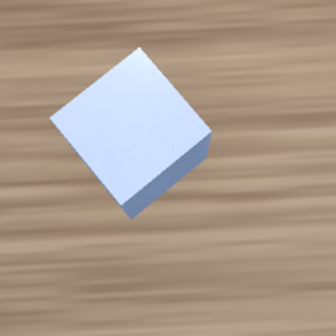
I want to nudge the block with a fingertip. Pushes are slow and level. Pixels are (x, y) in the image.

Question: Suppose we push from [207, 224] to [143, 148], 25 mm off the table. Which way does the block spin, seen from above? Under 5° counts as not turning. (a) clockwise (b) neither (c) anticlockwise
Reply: b
